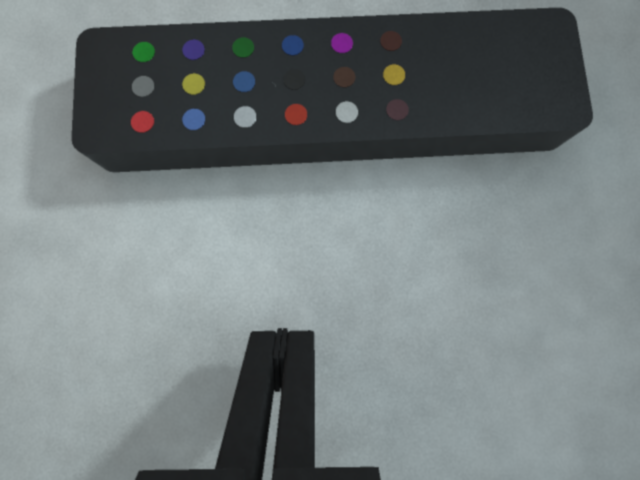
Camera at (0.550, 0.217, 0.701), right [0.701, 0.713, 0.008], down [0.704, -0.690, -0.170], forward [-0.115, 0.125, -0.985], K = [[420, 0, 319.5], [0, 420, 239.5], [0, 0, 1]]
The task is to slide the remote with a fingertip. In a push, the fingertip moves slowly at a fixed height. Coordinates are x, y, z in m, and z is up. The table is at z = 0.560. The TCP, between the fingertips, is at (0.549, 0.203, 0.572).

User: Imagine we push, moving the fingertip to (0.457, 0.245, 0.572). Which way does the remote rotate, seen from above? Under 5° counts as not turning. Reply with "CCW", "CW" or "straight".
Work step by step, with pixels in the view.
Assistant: The push goes from (283, 344) to (183, 51).
In the view, it goes mostly up.
The center of mass is at (331, 91). Projected to the push's height, it's at (331, 86).
The push's line passes left of the center of mass.
Pushing up, left of the center of mass, turns it clockwise.
Answer: CW
